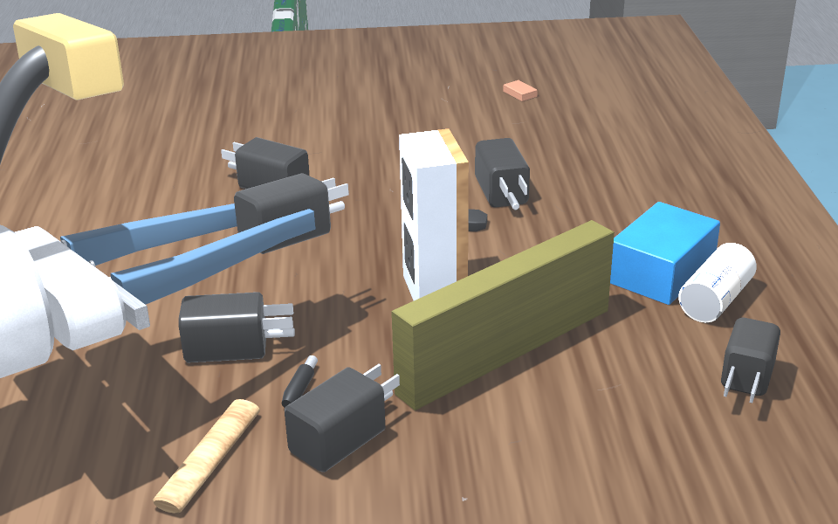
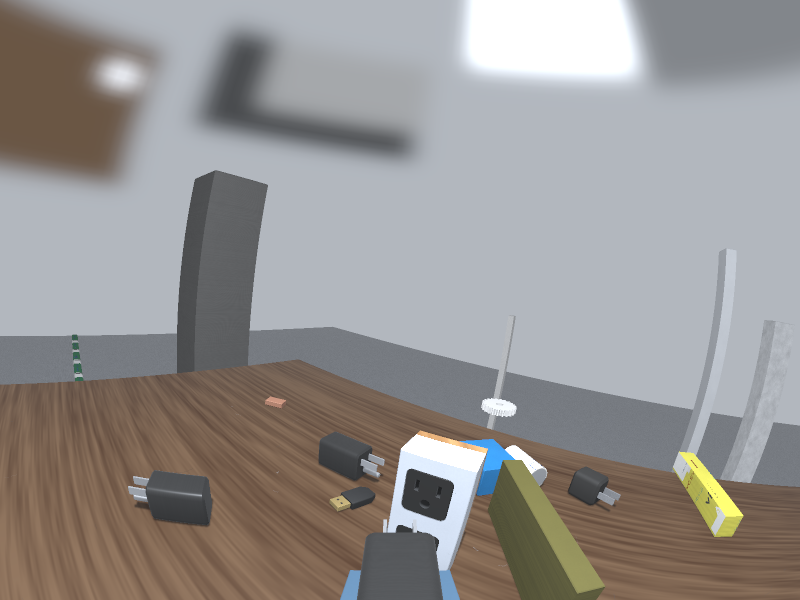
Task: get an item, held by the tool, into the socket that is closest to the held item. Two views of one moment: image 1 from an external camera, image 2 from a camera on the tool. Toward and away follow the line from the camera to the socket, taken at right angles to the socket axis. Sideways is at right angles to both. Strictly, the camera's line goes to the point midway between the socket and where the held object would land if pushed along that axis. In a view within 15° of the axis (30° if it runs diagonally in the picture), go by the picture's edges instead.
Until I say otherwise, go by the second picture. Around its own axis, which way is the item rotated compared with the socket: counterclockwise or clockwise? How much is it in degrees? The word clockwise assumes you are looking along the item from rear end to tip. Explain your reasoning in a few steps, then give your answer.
Across its tip, its midline runs from (384, 532) to (415, 532)
Matched to the socket, that would run from (384, 530) to (415, 533)
So it's rolled about 8° counterclockwise
So: counterclockwise, 8 degrees
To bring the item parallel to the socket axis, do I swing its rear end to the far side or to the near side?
far side
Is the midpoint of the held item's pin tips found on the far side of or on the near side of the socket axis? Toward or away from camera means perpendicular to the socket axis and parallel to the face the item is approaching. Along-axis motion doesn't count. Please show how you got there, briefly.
The second picture: tip at (399, 532), socket at (426, 496)
The first picture: tip at (342, 194), socket at (407, 188)
Let g be the gap along the axis, d the offset away from the second picture's camera, and s the offset to the right in the second picture
s ≈ 0.4 mm
In the second picture it looks 21.2 mm out along the axis: 0.62 g + 0.78 d = 21.2
In the first picture it looks 35.9 mm out along the axis: 0.98 g + 0.13 d - 0.12 s = 35.9
Solving: g = 37.0 mm, d = -2.2 mm
So: near side
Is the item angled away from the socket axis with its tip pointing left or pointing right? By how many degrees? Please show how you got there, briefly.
Tip at (399, 532)
30 mm back along its center line: (399, 578)
If it were straight, that would be at (367, 572)
The difference has a component of 28.7 px right
At about 2.56 px/mm, that's 28.7 / 2.56 = 11.2 mm
Its rear end leans asin(11.2 / 30) = 22° that way, so its tip points left
So: left, 22 degrees
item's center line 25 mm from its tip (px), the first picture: (303, 206)
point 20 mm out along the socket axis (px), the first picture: (372, 193)
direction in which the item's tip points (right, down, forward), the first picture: [0.79, -0.28, 0.54]
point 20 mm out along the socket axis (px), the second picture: (411, 515)
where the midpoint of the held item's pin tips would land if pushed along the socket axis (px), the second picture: (428, 494)
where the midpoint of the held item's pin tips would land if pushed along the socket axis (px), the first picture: (407, 186)
